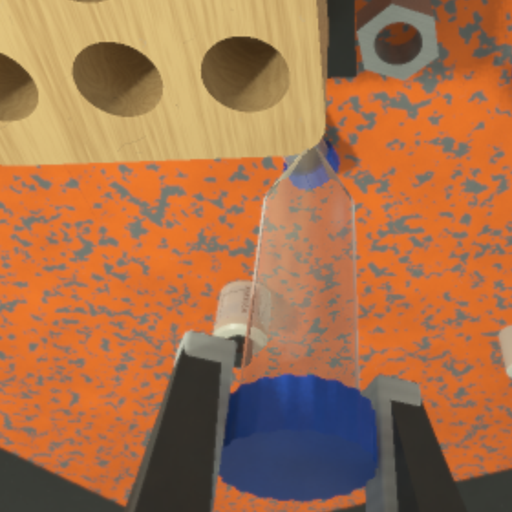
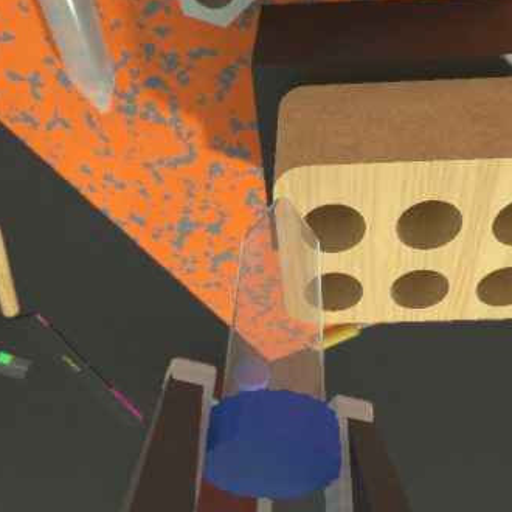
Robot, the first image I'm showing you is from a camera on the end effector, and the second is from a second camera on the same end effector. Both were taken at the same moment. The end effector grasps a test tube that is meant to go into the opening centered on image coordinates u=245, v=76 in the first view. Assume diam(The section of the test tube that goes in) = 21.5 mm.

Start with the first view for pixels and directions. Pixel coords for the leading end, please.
(311, 155)
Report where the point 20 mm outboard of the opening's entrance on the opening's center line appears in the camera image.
(235, 124)
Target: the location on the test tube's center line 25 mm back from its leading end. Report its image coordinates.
(307, 226)
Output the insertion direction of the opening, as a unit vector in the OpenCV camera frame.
[0.00, -0.66, 0.75]
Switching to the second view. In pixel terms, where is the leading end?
(282, 204)
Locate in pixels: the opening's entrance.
(333, 229)
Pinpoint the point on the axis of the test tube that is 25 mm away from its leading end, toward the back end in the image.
(279, 263)
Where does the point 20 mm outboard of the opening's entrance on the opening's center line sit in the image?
(335, 272)
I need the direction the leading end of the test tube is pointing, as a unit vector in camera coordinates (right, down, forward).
[0.00, -0.66, 0.75]
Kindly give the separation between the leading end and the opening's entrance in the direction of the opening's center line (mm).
9.1
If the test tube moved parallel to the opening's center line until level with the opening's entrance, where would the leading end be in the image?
(283, 185)
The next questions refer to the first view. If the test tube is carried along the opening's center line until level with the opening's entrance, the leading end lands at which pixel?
(312, 134)
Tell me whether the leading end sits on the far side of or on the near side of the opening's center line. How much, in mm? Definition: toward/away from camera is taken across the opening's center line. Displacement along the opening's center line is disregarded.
15.5 mm to the far side
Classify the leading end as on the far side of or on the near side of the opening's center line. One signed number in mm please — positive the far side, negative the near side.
15.5
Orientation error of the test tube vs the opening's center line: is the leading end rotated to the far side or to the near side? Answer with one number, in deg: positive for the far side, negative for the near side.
0
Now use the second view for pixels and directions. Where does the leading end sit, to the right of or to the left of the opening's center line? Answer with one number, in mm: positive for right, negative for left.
-15.9
